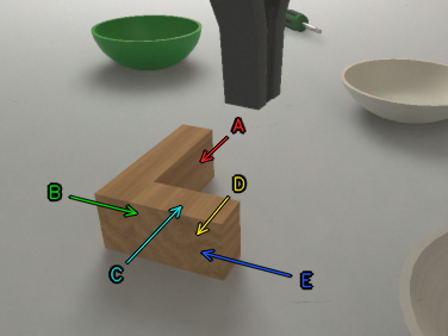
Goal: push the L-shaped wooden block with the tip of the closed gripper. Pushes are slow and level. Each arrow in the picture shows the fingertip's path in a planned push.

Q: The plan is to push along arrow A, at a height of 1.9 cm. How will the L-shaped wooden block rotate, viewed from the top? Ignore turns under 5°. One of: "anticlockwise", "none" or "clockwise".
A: none
